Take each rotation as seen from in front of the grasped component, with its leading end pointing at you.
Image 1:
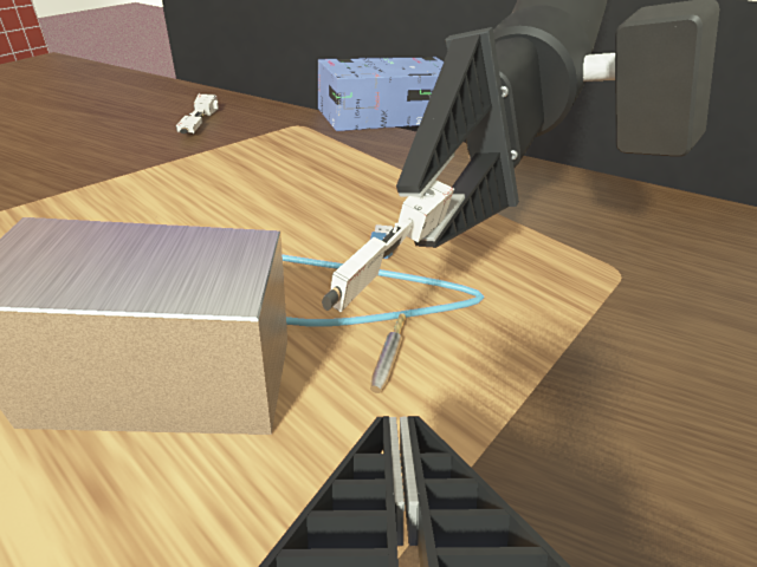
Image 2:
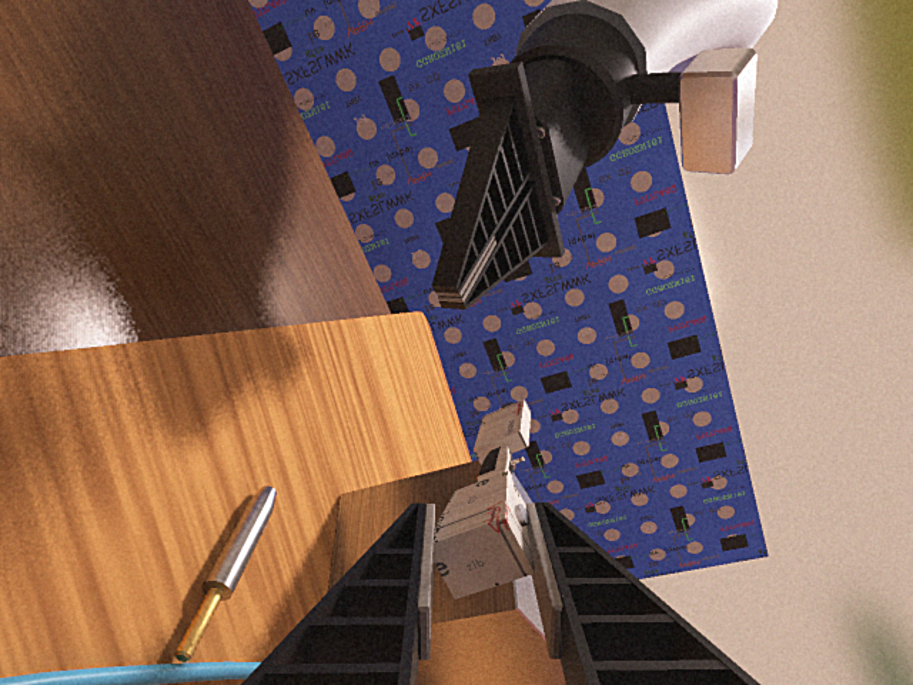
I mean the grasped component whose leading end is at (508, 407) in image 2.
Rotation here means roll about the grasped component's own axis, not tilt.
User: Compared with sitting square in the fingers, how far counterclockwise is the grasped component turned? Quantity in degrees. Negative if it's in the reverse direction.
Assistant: -27
